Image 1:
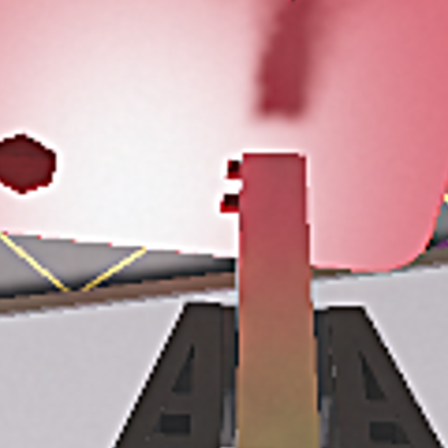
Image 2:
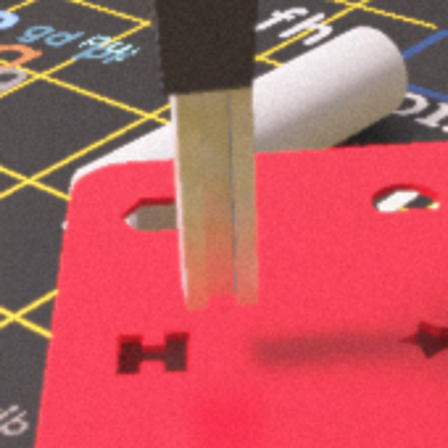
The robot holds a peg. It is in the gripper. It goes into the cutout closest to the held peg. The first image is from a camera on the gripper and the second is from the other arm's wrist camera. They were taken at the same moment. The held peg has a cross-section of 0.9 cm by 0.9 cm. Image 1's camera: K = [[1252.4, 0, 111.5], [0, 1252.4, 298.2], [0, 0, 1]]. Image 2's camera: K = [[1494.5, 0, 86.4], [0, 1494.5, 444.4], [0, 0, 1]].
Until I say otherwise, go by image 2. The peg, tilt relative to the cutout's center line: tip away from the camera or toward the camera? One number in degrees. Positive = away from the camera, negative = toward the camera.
-1
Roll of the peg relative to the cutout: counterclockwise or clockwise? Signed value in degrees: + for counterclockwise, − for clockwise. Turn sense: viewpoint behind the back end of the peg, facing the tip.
6
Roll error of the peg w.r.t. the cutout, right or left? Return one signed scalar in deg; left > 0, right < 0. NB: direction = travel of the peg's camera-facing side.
-6
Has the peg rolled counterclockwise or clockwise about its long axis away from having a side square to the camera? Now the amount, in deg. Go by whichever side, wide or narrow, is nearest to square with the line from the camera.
5 degrees counterclockwise
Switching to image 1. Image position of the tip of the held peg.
[271, 179]
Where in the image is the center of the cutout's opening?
[255, 189]
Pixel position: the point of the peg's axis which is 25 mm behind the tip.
[273, 290]
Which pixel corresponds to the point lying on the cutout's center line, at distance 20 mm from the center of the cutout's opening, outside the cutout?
[257, 271]
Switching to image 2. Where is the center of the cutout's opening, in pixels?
[153, 351]
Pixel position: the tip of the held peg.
[219, 288]
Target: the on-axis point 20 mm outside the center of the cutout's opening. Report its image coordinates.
[141, 221]
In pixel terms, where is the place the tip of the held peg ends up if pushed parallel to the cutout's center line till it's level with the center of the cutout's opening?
[222, 351]
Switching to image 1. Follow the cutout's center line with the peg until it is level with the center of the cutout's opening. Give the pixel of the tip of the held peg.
[270, 140]
